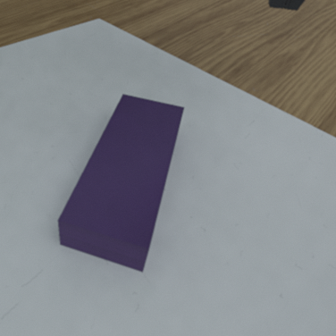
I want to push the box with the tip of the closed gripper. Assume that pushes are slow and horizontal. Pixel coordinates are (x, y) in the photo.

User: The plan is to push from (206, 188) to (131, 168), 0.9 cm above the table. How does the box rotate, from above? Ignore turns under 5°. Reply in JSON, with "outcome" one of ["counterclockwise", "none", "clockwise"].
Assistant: {"outcome": "none"}
